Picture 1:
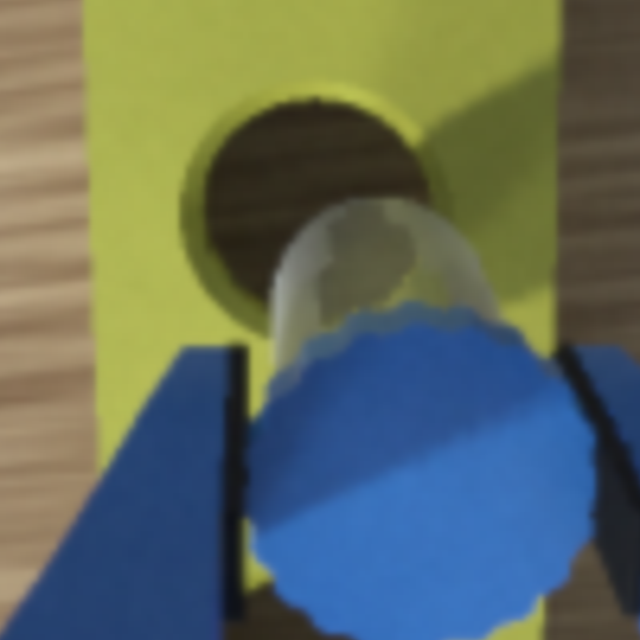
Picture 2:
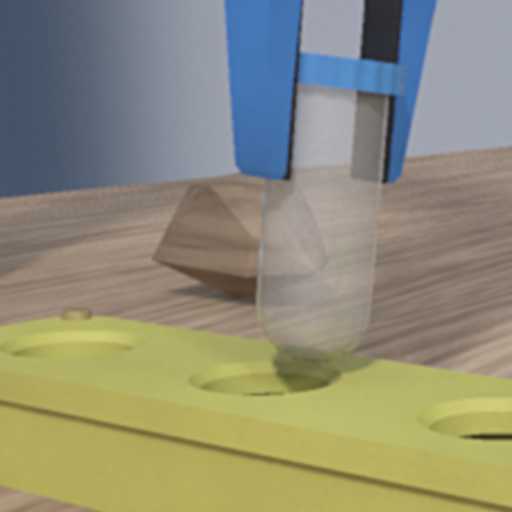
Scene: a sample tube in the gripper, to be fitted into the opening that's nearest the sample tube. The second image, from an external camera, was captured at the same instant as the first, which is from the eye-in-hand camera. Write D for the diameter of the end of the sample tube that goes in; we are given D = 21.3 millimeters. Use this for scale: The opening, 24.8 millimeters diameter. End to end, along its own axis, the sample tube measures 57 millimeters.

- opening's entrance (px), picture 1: (314, 216)
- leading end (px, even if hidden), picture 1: (373, 275)
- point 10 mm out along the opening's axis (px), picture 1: (310, 235)
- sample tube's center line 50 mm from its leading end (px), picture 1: (414, 460)
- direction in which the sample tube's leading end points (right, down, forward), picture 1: [0.00, -0.31, 0.95]
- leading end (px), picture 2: (309, 361)
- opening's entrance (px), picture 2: (265, 377)
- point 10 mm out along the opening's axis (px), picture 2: (263, 325)
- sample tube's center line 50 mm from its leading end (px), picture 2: (329, 94)
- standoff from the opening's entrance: 2.7 mm
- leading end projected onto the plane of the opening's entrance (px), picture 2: (310, 375)
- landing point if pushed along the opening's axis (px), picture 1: (373, 269)
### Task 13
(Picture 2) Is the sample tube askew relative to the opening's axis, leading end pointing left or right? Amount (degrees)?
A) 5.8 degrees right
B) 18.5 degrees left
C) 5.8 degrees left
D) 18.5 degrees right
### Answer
C
